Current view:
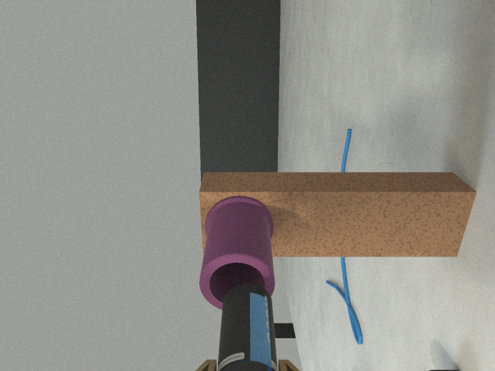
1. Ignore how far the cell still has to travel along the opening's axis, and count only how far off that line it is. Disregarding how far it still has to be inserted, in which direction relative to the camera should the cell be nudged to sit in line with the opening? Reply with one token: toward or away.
toward

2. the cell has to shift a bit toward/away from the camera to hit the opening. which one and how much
toward, 3 mm

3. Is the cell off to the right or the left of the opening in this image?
The right

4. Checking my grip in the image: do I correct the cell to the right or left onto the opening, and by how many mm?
Left, 4 mm
